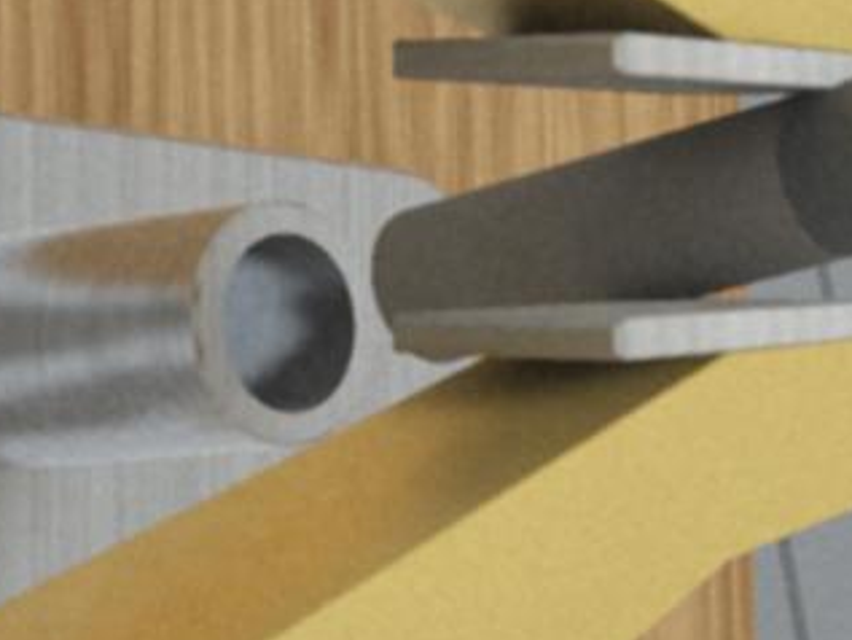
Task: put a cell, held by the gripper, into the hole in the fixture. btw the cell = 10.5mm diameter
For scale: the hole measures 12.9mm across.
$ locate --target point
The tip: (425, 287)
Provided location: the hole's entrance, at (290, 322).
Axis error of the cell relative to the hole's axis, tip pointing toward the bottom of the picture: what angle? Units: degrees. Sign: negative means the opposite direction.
7
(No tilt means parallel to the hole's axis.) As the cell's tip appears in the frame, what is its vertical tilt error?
Tip tilted down
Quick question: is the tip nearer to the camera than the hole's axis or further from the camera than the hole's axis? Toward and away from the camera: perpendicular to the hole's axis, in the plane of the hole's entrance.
Nearer
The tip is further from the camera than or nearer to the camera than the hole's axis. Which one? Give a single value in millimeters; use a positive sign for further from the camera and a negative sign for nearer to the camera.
-7.0
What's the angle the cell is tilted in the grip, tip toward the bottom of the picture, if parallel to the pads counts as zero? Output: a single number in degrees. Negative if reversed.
13
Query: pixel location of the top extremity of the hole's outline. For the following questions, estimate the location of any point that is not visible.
(281, 232)
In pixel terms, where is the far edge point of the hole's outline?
(355, 315)
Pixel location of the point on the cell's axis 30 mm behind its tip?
(797, 183)
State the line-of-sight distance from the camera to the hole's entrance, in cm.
20.3 cm
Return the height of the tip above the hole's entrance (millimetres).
18.4 mm
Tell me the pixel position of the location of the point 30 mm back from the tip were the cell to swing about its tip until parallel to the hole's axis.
(810, 245)
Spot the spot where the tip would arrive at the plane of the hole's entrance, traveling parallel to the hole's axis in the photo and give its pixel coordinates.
(213, 309)
